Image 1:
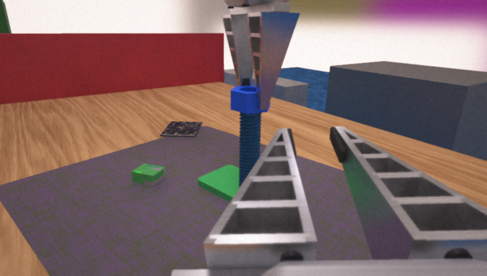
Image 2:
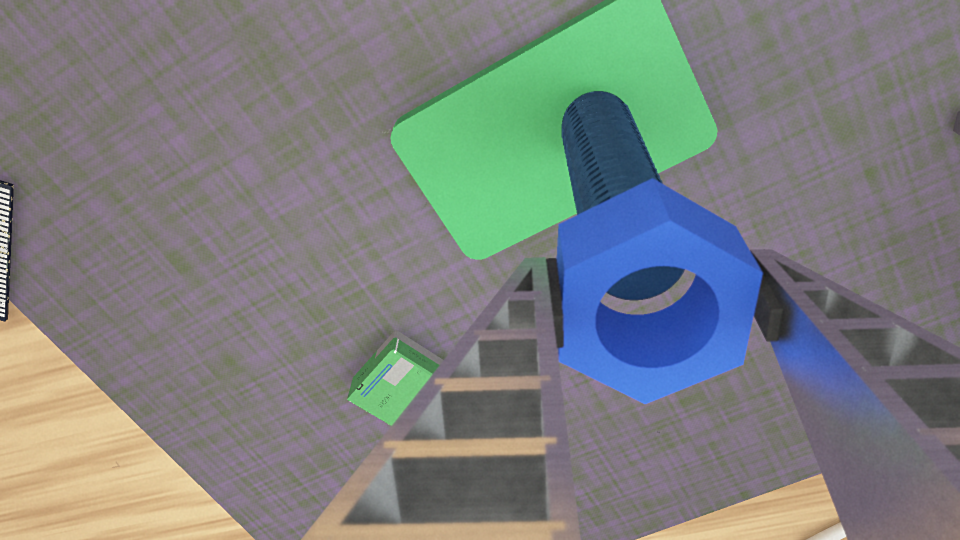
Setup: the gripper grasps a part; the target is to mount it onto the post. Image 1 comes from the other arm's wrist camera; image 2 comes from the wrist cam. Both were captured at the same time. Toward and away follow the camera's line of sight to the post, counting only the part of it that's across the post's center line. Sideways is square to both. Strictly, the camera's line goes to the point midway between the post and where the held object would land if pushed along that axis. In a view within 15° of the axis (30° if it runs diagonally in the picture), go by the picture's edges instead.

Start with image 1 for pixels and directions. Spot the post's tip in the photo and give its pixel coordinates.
[250, 112]

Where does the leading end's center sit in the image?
[250, 108]

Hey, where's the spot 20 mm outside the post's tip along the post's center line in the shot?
[251, 89]

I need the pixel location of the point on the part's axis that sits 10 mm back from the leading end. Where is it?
[250, 97]

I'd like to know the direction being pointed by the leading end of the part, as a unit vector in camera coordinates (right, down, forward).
[-0.01, 0.94, 0.33]

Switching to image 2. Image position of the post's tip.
[638, 259]

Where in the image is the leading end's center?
[641, 268]

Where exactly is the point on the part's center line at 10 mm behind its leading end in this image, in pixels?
[650, 296]

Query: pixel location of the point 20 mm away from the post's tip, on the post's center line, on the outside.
[656, 317]

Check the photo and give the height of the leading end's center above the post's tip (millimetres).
3

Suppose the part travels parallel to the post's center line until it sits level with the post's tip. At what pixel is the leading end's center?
[638, 259]

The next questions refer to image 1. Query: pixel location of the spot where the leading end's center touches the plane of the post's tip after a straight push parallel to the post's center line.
[250, 112]
